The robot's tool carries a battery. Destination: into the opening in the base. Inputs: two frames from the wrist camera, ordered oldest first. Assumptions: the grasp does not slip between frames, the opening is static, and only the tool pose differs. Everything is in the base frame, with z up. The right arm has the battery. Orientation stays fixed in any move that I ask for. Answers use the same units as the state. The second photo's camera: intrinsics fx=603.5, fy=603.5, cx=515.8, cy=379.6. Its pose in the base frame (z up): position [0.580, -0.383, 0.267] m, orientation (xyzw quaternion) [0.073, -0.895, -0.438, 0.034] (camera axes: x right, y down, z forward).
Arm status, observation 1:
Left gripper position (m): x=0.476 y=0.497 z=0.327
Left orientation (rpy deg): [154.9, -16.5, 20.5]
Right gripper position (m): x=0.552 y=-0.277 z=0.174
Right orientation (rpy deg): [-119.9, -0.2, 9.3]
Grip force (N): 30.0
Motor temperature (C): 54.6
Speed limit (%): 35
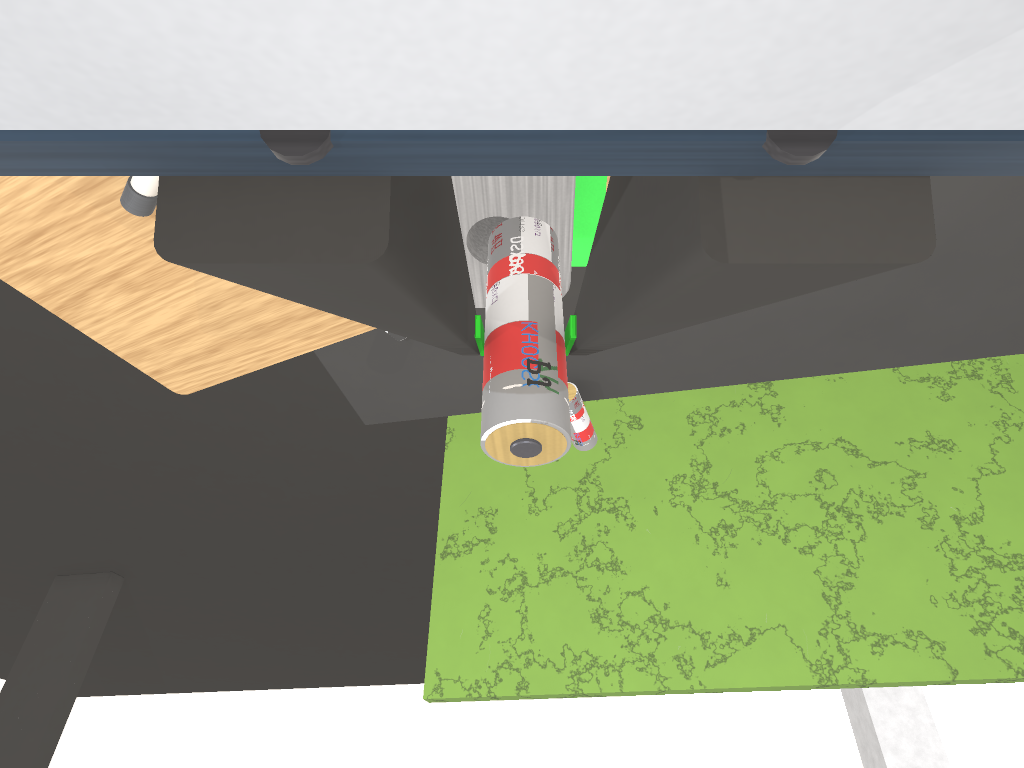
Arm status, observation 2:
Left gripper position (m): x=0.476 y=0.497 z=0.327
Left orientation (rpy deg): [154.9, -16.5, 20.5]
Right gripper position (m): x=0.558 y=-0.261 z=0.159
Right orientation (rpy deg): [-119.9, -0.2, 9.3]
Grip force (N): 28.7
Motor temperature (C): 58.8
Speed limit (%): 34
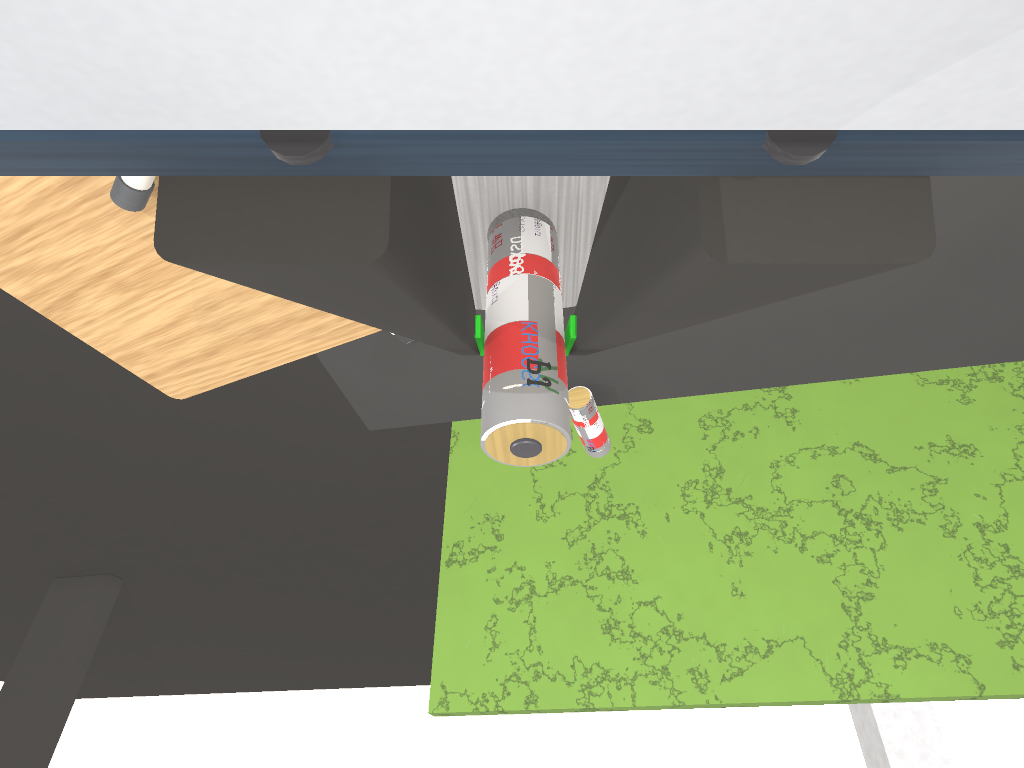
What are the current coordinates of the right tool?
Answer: x=0.558 y=-0.261 z=0.159

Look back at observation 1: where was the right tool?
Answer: x=0.552 y=-0.277 z=0.174
